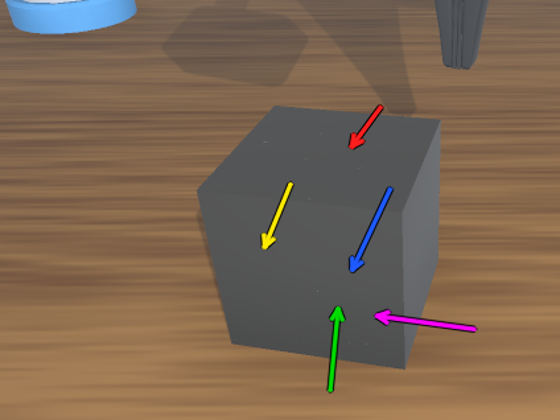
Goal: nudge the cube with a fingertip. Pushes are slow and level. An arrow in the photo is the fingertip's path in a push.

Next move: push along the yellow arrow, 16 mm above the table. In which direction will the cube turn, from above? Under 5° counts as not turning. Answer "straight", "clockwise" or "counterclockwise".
counterclockwise
